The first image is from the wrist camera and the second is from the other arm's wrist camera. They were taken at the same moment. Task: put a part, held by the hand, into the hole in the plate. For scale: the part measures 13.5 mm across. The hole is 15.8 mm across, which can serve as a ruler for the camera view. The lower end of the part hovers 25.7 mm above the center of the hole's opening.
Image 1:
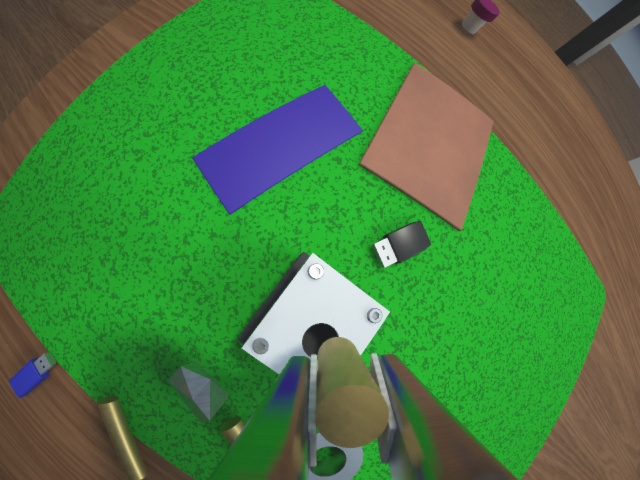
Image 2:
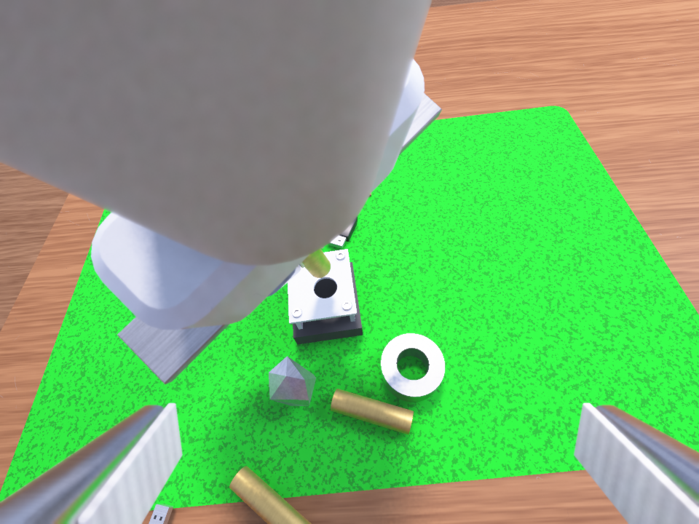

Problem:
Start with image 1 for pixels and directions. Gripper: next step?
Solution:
Tilt the part's tail end 12° right, pivoting on its tip. Then slide it straight in.
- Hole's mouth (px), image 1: (320, 341)
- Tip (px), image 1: (337, 356)
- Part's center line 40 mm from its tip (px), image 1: (348, 401)
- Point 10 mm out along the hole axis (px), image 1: (326, 346)
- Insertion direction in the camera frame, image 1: [-0.21, 0.14, 0.97]
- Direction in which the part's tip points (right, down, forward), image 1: [0.00, 0.13, 0.99]
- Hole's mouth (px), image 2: (325, 287)
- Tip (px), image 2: (320, 267)
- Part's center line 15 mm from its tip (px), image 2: (312, 257)
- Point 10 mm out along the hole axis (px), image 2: (323, 280)
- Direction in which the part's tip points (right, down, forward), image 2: [0.22, 0.38, 0.90]
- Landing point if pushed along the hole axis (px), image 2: (326, 287)
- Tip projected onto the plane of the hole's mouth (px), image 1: (321, 342)
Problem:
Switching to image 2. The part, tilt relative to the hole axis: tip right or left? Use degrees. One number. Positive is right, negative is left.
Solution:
10
